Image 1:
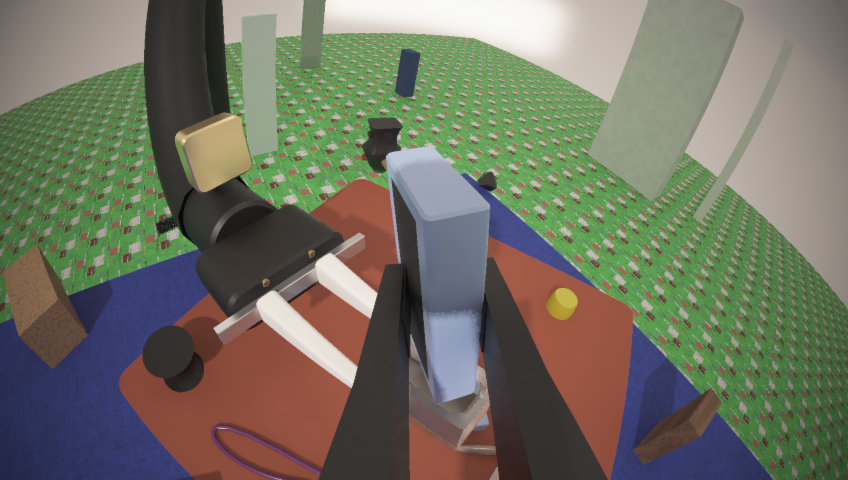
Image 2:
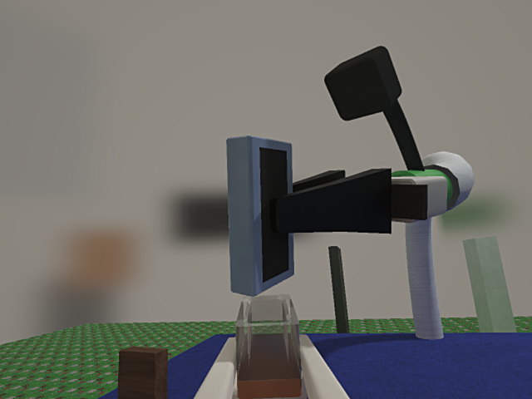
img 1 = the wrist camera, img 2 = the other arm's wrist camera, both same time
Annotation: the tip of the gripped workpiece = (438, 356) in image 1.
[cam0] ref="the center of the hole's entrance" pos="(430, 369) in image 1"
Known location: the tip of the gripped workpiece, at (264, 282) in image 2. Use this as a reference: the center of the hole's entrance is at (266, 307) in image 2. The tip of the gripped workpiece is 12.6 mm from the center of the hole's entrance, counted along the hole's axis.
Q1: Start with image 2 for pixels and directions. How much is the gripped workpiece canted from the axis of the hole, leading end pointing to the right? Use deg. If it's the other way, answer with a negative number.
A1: -1
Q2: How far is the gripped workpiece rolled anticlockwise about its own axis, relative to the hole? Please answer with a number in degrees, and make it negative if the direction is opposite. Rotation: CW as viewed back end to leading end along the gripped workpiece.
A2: -35
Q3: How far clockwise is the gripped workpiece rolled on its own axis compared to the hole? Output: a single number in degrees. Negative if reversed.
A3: +35
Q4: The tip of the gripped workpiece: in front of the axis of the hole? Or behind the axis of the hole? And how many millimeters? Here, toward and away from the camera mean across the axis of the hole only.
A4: 3 mm behind
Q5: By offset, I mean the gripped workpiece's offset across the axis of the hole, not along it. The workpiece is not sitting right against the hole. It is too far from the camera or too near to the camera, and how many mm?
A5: Too far from the camera, by 3 mm.
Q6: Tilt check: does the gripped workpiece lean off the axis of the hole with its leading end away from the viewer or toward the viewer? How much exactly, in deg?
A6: 7° away
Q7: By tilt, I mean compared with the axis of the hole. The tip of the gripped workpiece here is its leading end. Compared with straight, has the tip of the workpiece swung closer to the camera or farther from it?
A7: farther
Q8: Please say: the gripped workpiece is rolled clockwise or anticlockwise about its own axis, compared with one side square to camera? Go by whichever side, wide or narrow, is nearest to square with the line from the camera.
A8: Clockwise
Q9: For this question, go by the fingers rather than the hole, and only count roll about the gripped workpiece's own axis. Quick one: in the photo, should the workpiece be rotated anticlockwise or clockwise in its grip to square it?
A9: It should be rotated clockwise in its grip.
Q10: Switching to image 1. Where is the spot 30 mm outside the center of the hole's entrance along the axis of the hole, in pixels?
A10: (434, 328)
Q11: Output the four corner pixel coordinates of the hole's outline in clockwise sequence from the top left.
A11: (375, 354), (404, 328), (486, 382), (460, 415)
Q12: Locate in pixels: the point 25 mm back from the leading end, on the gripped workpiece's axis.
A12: (436, 314)
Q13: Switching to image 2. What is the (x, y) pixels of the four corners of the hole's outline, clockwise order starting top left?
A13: (250, 297), (282, 296), (287, 320), (246, 322)
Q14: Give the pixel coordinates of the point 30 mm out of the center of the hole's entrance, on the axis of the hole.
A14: (264, 251)
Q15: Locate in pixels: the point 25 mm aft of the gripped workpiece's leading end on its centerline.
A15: (263, 237)
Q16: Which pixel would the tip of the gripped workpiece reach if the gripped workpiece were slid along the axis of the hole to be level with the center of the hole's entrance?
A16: (265, 306)
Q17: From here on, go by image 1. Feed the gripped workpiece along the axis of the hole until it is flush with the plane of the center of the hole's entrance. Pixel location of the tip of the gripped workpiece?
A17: (435, 371)
